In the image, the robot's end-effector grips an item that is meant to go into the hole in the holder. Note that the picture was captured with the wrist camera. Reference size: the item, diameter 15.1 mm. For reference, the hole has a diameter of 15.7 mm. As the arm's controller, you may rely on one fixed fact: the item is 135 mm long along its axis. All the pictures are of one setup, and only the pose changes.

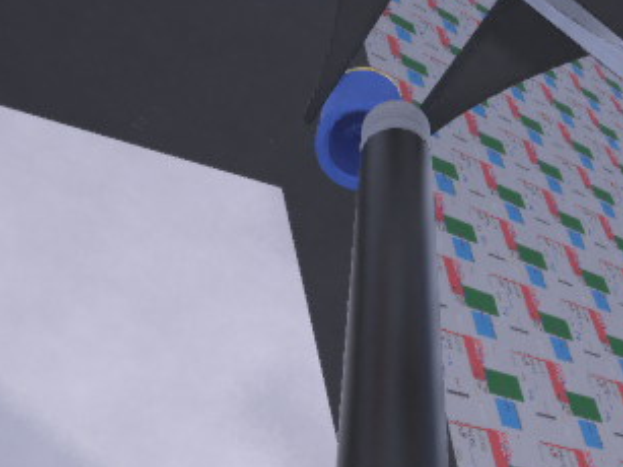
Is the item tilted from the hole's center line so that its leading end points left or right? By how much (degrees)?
Right, 1°
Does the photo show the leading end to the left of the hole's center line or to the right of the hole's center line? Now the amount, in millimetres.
Right, 8.0 mm
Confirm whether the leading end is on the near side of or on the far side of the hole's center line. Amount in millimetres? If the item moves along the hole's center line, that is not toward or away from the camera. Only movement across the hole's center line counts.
Near side, 6.6 mm
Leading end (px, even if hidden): (395, 130)
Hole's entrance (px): (360, 146)

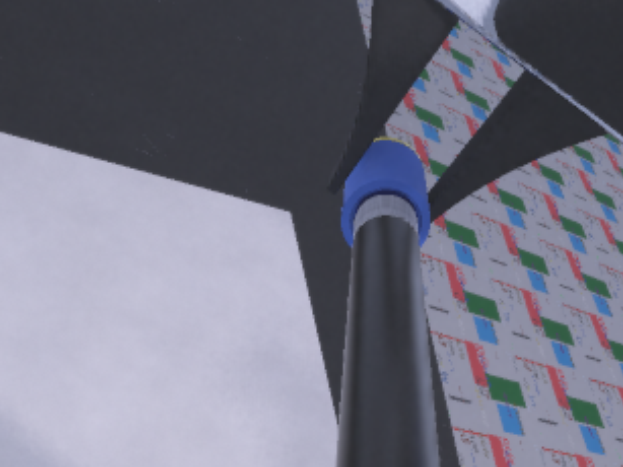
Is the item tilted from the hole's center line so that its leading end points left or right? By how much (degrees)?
0°
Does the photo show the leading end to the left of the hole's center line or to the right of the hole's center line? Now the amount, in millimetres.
0.0 mm
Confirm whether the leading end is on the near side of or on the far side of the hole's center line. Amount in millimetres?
0.0 mm
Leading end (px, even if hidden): (385, 222)
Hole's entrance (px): (385, 222)

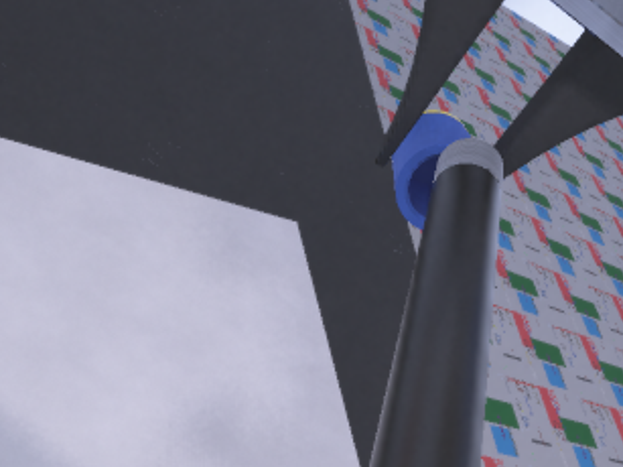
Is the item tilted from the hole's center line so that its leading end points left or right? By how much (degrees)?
Right, 12°
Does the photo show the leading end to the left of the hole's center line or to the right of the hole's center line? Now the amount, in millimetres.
Right, 7.7 mm
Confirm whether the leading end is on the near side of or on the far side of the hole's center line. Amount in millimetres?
Near side, 3.5 mm
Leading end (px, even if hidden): (470, 167)
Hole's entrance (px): (441, 190)

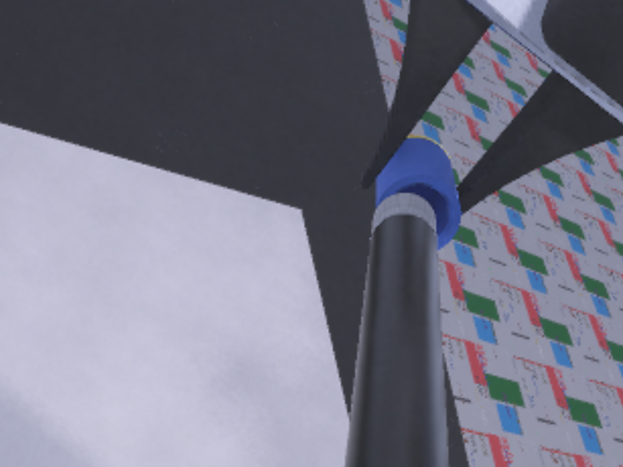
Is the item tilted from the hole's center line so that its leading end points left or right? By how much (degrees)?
Right, 2°
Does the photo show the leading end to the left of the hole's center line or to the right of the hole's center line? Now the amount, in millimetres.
Left, 3.5 mm
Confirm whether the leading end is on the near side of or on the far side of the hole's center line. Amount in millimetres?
Near side, 3.0 mm
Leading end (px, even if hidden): (404, 221)
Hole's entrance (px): (418, 216)

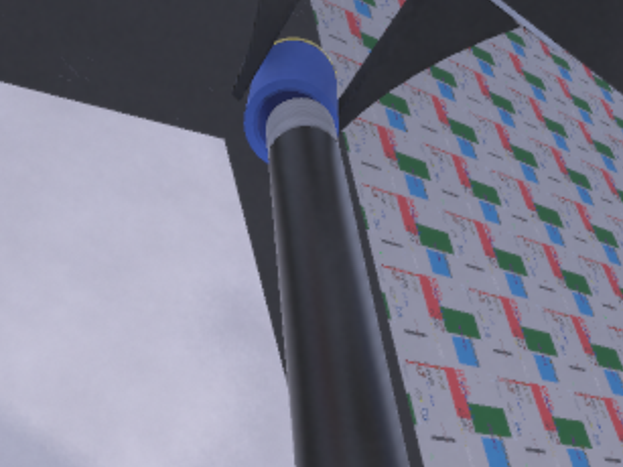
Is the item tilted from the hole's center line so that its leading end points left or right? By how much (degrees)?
Left, 6°
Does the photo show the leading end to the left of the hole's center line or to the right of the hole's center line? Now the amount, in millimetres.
Right, 2.0 mm
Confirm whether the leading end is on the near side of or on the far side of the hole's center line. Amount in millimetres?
Near side, 2.6 mm
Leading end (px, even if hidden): (300, 128)
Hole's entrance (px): (291, 126)
